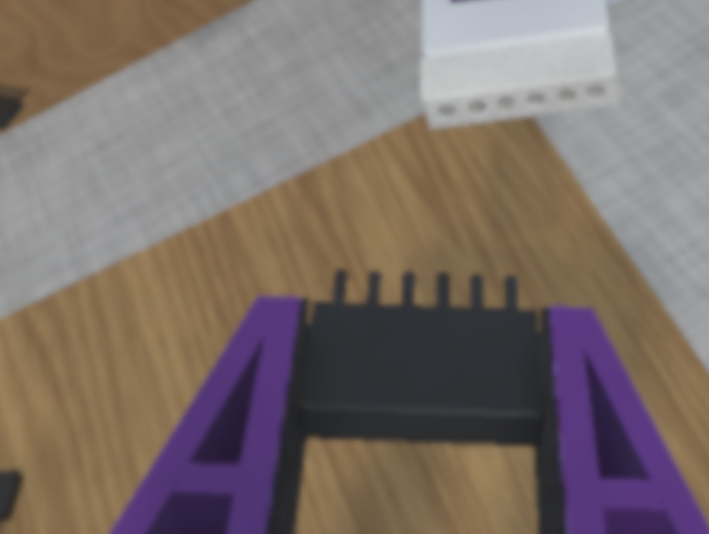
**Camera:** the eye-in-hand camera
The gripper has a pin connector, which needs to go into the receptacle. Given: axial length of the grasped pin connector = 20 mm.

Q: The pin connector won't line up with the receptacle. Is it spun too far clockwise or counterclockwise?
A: It's spun 12° too far clockwise.
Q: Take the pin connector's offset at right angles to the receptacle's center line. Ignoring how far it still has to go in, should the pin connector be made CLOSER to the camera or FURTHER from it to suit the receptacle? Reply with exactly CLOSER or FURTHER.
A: CLOSER
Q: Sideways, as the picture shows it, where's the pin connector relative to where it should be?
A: Too far left
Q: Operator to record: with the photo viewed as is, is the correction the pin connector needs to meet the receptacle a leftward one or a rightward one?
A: Rightward
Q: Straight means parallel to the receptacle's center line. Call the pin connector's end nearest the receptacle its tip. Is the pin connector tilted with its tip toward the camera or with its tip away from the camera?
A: It's tilted 8° with its tip away from the camera.
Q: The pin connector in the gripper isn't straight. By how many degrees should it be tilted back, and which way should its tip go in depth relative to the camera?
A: 8°, tip toward the camera
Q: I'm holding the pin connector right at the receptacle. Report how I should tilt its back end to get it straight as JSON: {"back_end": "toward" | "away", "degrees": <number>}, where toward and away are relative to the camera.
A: {"back_end": "away", "degrees": 8}
